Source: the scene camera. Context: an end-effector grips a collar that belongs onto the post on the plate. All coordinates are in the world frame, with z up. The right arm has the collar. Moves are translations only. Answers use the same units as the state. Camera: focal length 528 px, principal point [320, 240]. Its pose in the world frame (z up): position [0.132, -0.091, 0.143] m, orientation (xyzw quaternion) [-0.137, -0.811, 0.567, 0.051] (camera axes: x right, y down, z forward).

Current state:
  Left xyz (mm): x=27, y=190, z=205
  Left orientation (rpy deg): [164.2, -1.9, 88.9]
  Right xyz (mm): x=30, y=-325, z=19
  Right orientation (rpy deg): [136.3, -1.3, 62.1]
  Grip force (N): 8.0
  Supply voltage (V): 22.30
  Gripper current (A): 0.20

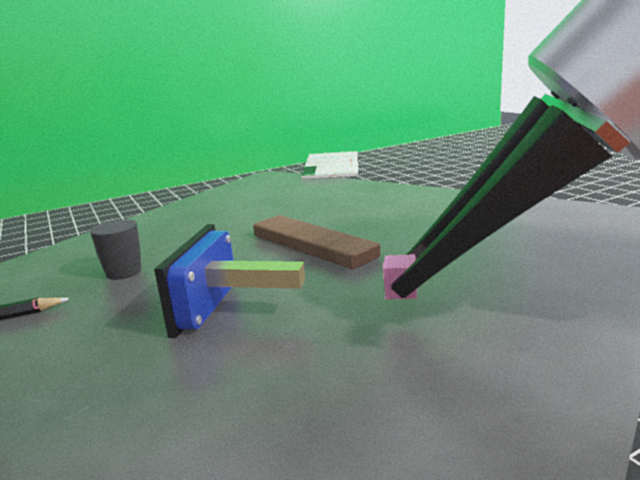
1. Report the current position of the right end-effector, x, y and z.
x=30, y=-325, z=19
